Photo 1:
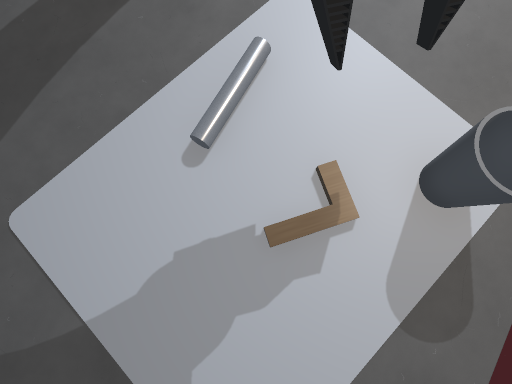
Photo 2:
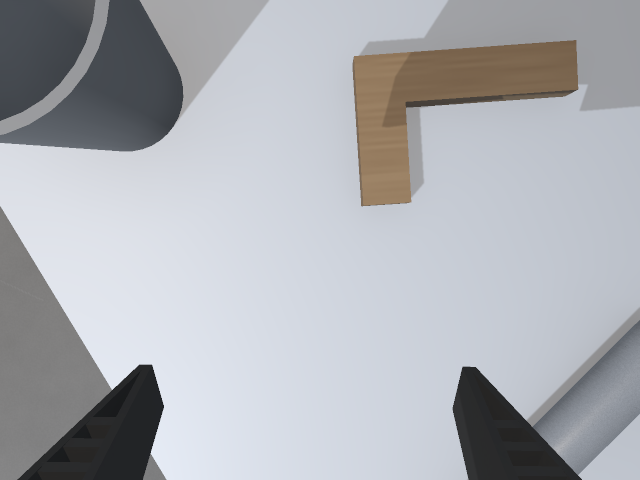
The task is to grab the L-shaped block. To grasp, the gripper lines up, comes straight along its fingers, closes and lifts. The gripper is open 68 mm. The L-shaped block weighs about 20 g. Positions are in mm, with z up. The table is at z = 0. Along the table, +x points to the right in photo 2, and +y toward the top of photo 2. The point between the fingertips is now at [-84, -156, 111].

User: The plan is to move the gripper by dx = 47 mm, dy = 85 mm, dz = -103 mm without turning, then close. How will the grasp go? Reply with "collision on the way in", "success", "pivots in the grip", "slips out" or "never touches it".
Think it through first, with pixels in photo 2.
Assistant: Open fingertips: [344, 114] and [498, 114]
Their height above the table: 8 mm
Way in: clear.
The fingers overlap it by 8 mm from their tips.
Width at the pads: 24 mm
Once gripped, the pads press on it head-on.
Weight: about 20 g
Center of mass: [437, 101]
The pads can hold that.
Answer: success
